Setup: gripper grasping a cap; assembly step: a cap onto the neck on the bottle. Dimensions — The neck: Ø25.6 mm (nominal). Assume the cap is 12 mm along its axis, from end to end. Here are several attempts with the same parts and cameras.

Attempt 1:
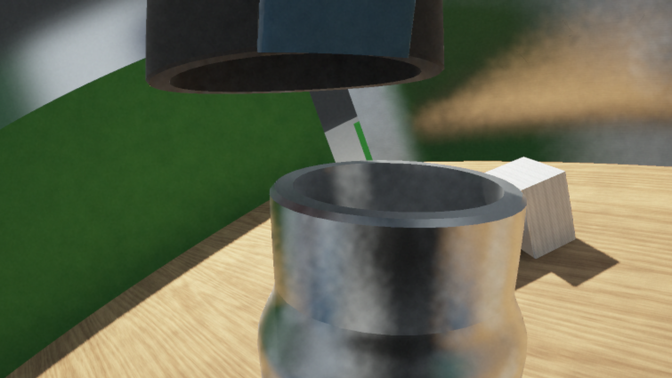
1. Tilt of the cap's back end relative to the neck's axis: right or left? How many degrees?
Left, 2°

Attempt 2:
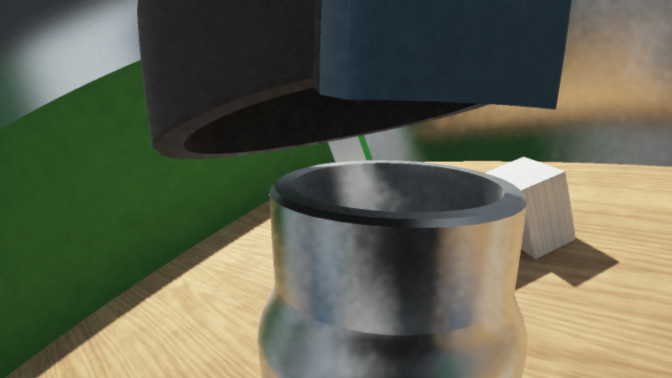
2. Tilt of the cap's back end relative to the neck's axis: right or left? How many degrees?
Left, 12°

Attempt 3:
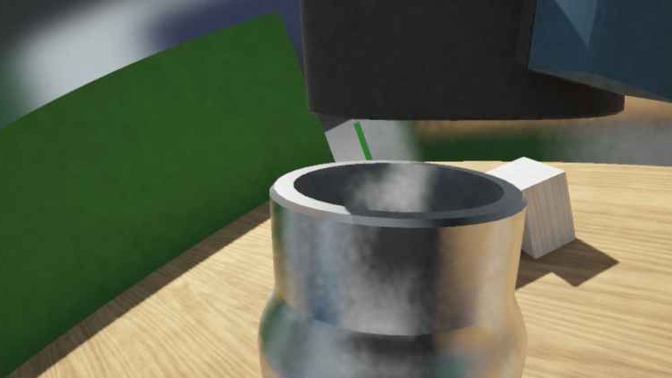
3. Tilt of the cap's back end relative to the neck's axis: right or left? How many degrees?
Left, 5°

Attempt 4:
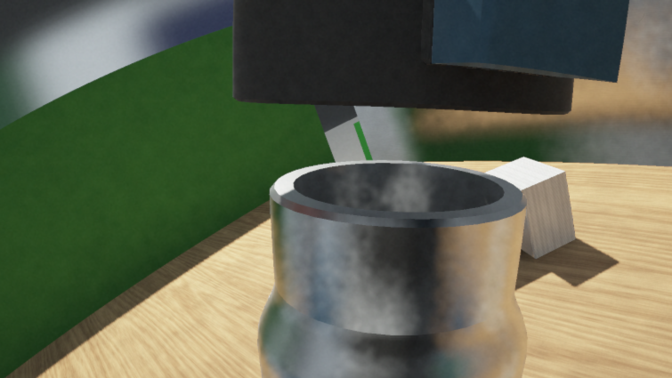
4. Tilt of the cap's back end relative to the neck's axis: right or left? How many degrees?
0°

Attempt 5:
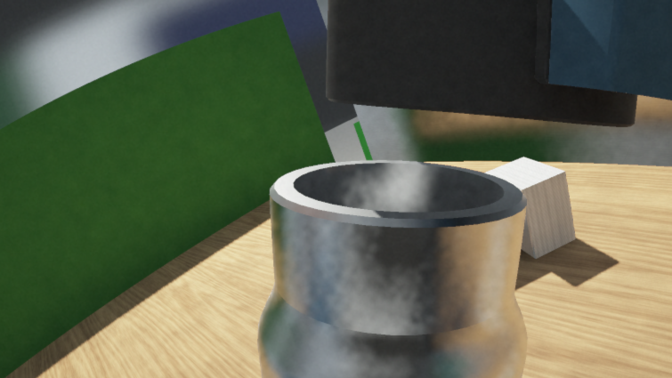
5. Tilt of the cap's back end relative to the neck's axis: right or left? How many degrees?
0°

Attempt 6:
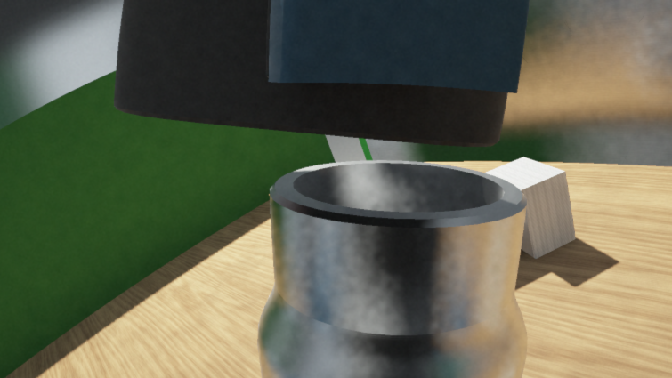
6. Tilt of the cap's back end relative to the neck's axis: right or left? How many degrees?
Right, 6°
